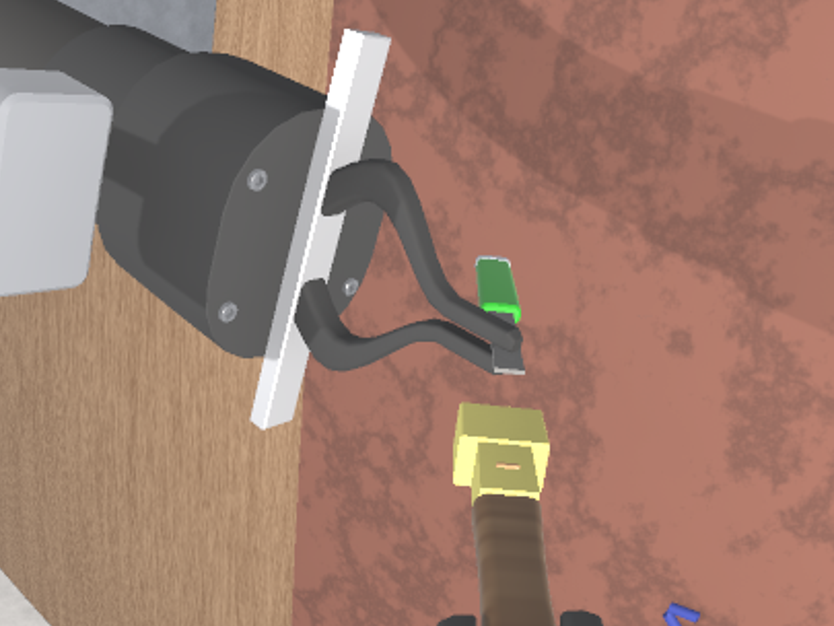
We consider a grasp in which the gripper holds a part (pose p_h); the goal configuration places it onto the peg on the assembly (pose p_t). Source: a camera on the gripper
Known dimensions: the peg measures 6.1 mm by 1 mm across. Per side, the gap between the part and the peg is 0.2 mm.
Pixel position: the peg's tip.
(509, 371)
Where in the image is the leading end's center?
(497, 429)
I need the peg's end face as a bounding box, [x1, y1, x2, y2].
[494, 367, 525, 375]
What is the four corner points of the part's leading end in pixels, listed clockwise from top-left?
(459, 401), (542, 409), (534, 455), (452, 447)
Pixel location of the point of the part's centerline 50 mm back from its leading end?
(515, 601)
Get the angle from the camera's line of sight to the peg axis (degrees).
22 deg
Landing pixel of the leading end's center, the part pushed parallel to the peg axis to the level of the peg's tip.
(491, 373)
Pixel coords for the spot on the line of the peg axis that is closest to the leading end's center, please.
(518, 426)
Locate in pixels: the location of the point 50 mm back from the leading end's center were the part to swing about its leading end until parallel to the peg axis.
(513, 601)
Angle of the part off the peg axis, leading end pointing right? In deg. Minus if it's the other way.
0
